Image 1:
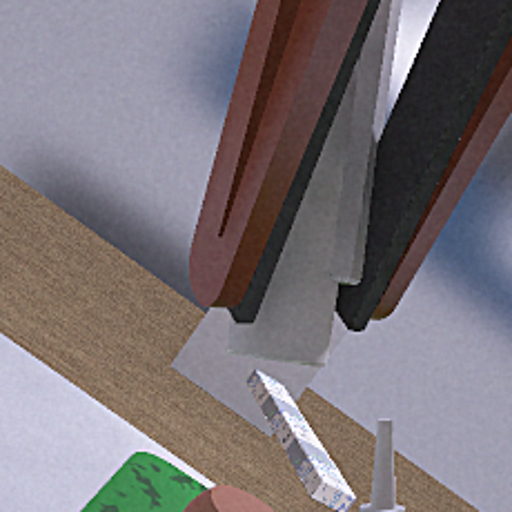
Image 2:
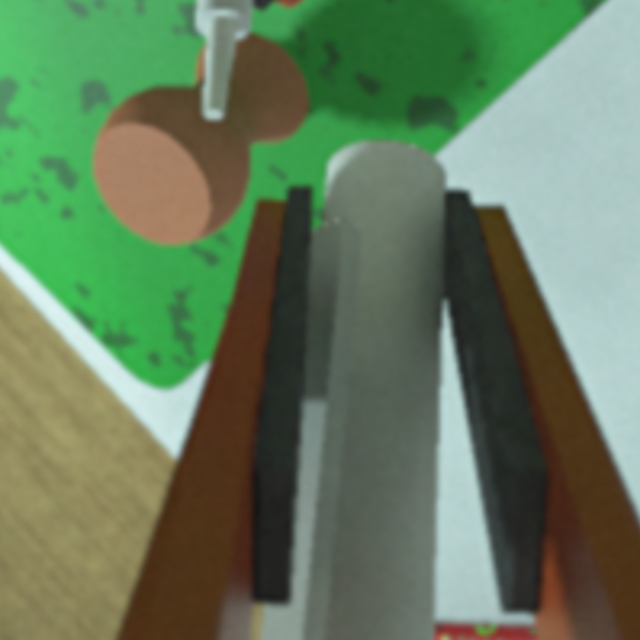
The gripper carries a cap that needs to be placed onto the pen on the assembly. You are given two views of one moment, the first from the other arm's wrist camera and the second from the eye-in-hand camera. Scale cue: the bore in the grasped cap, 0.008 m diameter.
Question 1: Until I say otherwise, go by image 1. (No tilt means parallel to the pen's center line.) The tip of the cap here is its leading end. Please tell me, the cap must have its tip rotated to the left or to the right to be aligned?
To the right.
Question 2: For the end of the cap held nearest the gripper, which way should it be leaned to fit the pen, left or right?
left
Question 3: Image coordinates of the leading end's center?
(276, 359)
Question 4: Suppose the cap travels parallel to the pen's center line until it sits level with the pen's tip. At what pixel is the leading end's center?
(274, 424)
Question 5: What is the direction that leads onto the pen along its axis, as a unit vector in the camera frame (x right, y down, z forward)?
[-0.03, 1.00, 0.03]
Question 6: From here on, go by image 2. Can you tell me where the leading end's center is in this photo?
(387, 172)
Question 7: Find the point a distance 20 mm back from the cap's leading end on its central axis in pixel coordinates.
(371, 381)
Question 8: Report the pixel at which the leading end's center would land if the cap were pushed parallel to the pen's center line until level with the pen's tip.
(386, 106)
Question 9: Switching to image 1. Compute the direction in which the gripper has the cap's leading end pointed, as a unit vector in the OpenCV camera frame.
[-0.15, 0.99, 0.05]
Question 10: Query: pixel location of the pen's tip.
(385, 420)
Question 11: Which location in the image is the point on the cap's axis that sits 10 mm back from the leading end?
(289, 269)
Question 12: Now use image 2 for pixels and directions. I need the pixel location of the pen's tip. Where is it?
(213, 114)
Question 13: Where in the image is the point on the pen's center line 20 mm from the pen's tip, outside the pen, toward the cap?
(192, 308)
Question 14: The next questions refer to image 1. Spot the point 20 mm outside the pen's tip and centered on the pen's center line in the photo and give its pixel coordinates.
(390, 263)
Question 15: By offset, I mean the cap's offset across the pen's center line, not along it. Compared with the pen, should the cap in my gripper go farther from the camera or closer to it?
It should go farther from the camera.
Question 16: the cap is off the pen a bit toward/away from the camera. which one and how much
toward, 11.7 mm
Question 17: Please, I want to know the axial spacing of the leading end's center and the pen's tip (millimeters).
7.3
